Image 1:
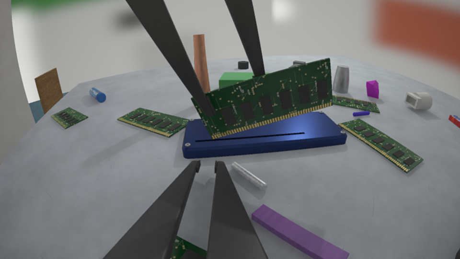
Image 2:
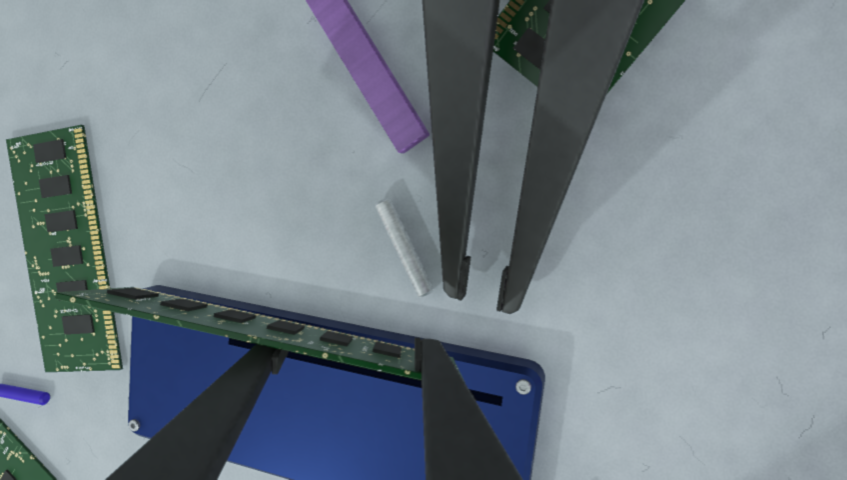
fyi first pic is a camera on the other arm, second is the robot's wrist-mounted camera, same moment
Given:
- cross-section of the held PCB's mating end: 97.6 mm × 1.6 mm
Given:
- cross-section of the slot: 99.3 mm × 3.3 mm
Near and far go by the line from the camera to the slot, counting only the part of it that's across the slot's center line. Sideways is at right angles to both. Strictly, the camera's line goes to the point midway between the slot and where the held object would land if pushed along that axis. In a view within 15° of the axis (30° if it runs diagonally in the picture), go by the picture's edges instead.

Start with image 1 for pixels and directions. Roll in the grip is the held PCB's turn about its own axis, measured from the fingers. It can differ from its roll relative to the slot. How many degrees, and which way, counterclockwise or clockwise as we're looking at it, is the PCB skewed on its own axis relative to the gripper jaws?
12 degrees clockwise
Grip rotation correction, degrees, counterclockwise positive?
+12°
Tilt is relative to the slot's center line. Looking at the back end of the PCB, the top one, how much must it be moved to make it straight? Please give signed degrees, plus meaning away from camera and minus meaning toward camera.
+15°
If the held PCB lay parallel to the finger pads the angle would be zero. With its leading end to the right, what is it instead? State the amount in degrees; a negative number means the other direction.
0
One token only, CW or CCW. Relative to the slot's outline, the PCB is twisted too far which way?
CW
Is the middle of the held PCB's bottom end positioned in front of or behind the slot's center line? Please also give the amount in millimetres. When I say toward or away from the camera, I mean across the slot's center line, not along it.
15.1 mm in front
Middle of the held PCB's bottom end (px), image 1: (272, 122)
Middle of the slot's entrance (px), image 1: (252, 137)
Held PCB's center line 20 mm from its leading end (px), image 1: (267, 101)
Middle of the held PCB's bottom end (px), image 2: (293, 324)
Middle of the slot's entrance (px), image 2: (355, 368)
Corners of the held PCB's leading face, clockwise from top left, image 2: (141, 288), (444, 355), (443, 360), (140, 293)
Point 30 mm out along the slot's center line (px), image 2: (313, 400)
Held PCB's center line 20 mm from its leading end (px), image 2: (279, 331)
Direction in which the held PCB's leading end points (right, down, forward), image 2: [-0.03, 0.04, 1.00]
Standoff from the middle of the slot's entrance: 23.0 mm
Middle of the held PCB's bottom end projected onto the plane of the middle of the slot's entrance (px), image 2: (327, 308)
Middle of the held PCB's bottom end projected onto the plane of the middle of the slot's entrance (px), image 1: (270, 147)
